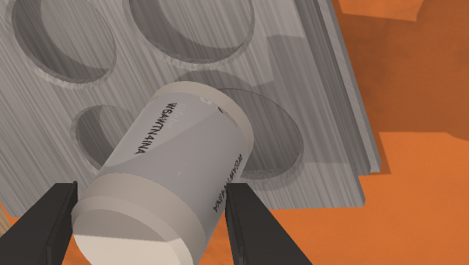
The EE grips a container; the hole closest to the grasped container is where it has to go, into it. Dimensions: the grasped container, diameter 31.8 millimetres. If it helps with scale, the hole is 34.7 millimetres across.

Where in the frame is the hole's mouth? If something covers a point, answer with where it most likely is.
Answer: [241, 139]
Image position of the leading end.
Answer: [202, 123]
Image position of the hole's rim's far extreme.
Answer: [223, 175]
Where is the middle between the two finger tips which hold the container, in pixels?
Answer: [151, 198]
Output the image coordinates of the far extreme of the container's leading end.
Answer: [189, 153]
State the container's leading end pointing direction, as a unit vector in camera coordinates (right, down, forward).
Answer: [0.39, -0.57, 0.72]
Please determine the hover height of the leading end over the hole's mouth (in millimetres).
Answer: 7.4
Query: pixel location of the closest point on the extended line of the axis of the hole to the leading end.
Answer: [234, 155]
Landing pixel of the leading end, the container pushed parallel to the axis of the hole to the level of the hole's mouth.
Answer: [210, 107]
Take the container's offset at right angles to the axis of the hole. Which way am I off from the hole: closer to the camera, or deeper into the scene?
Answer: Closer to the camera.
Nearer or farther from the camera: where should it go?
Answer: farther
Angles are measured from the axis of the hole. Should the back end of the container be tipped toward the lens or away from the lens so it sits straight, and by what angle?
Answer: Toward the lens, 2°
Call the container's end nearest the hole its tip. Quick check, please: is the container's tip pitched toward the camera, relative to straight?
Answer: Yes
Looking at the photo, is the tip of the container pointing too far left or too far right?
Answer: It's pointing too far right.
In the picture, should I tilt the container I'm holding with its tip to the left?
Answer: Yes
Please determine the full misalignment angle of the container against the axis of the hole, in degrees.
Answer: 3
